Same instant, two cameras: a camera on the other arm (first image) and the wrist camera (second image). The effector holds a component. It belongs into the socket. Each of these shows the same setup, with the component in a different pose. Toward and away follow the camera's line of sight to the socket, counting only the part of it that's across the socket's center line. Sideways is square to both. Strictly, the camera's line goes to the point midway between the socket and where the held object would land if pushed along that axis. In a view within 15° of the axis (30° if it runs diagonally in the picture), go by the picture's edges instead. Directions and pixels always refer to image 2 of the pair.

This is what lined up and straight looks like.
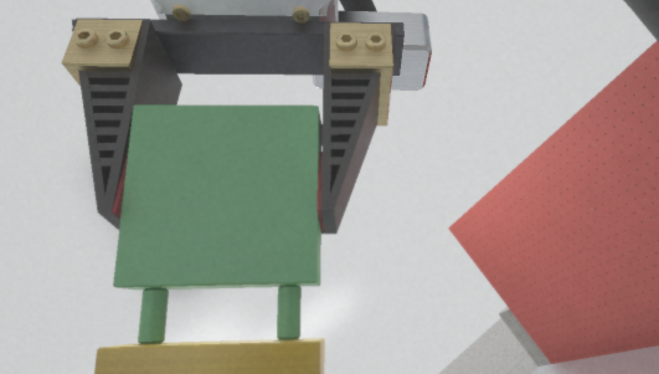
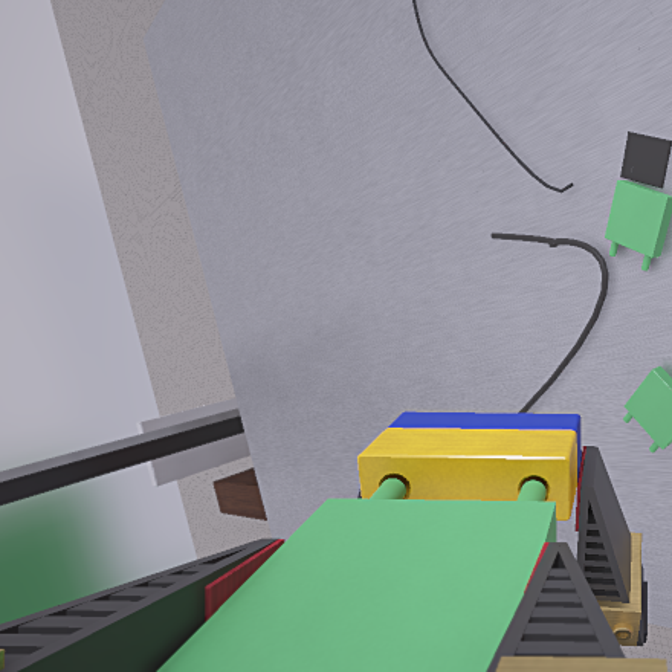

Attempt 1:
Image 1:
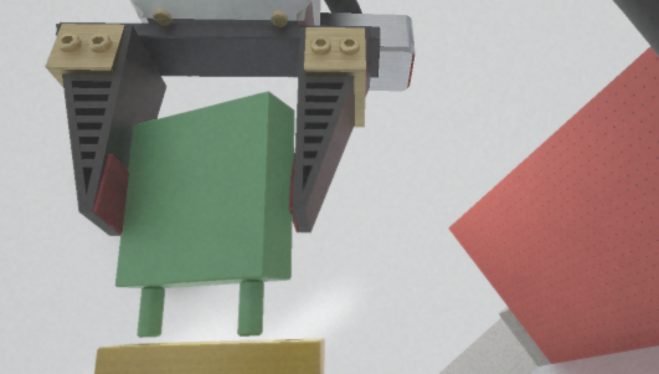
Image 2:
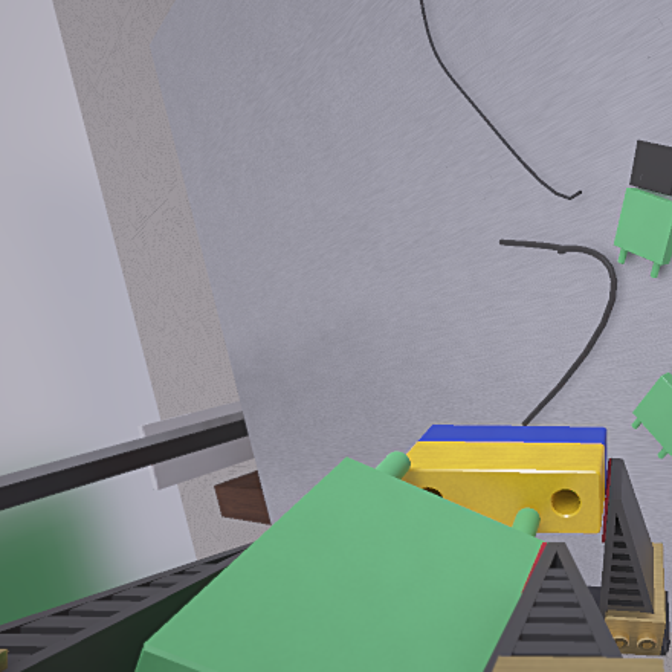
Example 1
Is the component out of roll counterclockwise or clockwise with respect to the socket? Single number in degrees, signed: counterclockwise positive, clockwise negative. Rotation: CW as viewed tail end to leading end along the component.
-26

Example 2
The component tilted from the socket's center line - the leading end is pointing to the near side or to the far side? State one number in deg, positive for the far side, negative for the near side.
0

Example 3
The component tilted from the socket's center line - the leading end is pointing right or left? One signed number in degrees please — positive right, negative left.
0

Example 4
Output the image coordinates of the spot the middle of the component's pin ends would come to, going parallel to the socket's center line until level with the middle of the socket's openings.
[466, 486]

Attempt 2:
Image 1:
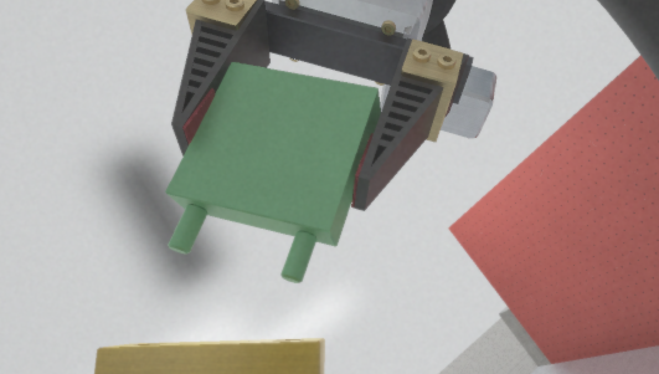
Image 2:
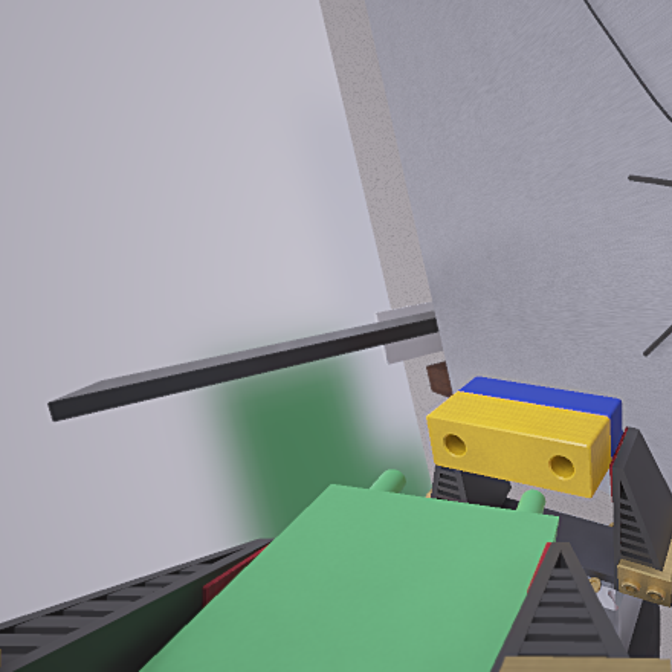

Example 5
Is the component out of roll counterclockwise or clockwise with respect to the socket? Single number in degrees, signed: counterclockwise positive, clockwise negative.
-8

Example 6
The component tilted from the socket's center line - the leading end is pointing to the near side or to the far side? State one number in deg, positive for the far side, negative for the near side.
17

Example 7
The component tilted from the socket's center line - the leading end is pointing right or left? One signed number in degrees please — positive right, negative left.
-8

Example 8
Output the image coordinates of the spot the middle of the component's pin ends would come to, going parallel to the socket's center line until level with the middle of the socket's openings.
[507, 442]
